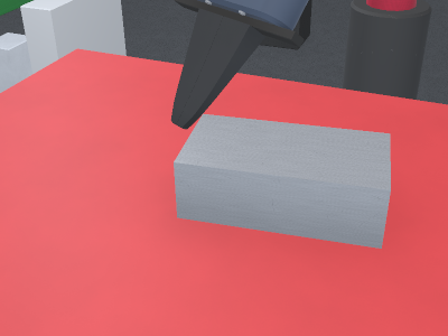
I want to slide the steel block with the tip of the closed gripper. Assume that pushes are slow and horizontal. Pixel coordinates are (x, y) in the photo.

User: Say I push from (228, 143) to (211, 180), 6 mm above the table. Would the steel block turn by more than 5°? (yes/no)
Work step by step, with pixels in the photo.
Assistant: In the photo, it goes mostly down.
The center of mass is at (284, 175). Projected to the push's height, it's at (283, 194).
The push's line passes left of the center of mass.
Pushing down, left of the center of mass, turns it counterclockwise.
Answer: yes
